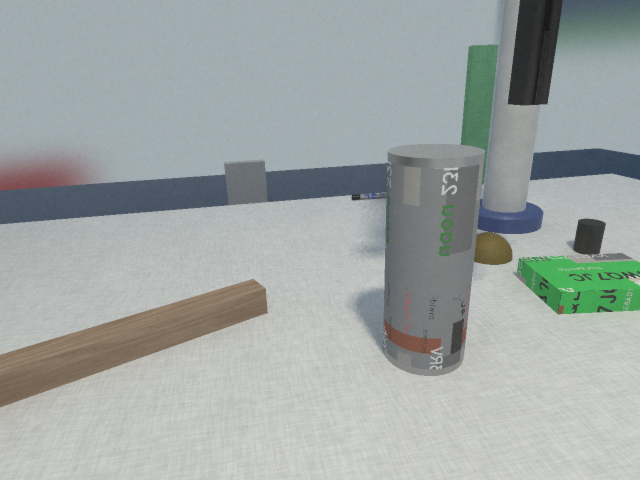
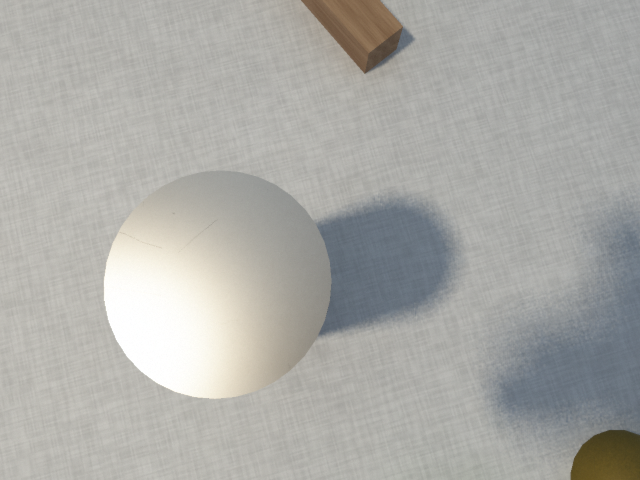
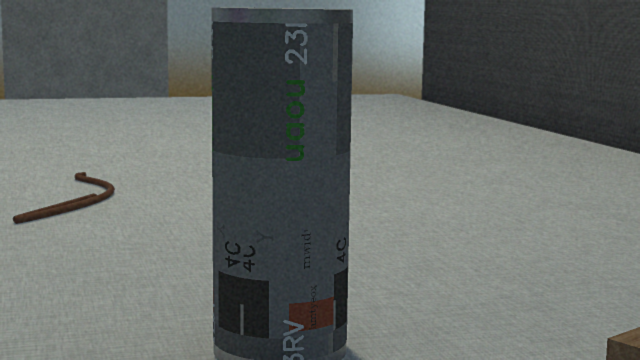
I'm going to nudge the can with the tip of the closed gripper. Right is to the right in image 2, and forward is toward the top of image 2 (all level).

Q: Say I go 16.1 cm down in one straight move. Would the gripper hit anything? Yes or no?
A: Yes
